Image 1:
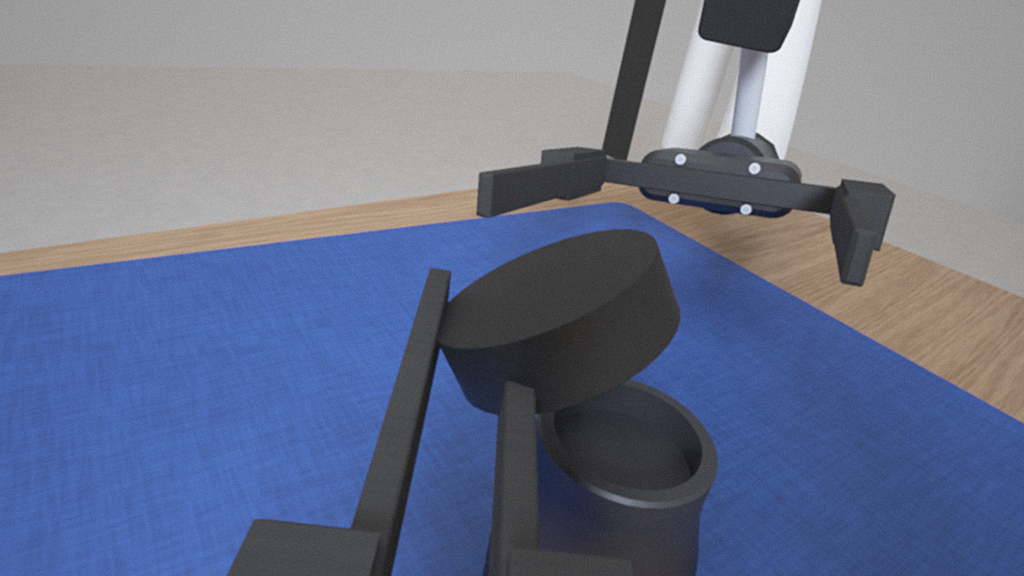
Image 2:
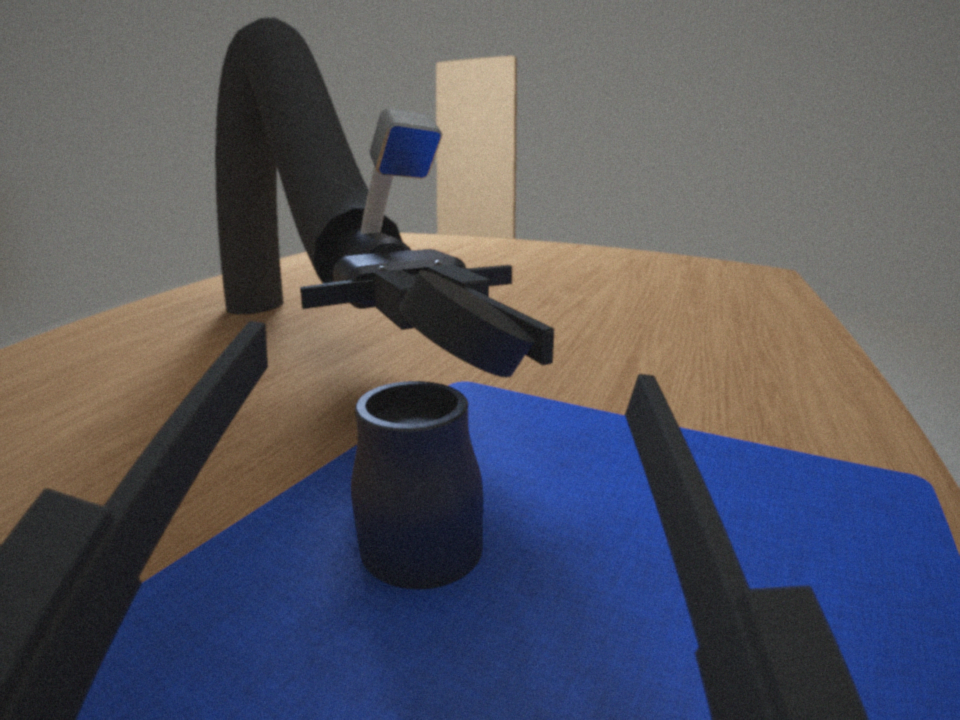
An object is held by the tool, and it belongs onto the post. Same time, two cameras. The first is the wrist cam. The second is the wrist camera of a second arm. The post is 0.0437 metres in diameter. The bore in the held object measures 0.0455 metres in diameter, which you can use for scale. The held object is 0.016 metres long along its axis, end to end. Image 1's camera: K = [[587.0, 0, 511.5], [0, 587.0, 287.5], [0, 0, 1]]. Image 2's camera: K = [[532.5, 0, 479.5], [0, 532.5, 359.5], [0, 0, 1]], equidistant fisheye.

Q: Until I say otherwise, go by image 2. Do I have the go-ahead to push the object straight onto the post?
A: Not yet. Tilt the object's upper end 32° to the left and 4° toward the viewer, pivoting on its bottom. Move the object 18 mm to the left and 6 mm toward the viewer. Then slide it straight on.
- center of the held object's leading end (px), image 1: (567, 344)
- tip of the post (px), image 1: (627, 430)
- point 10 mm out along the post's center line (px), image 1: (637, 398)
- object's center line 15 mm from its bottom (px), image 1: (542, 284)
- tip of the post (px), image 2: (411, 402)
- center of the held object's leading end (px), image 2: (456, 340)
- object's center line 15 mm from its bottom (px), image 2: (476, 306)
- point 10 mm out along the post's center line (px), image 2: (410, 378)
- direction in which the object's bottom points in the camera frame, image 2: [-0.52, 0.83, 0.20]
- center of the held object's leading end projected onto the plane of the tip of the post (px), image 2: (456, 393)
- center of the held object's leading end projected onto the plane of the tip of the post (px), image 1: (549, 420)
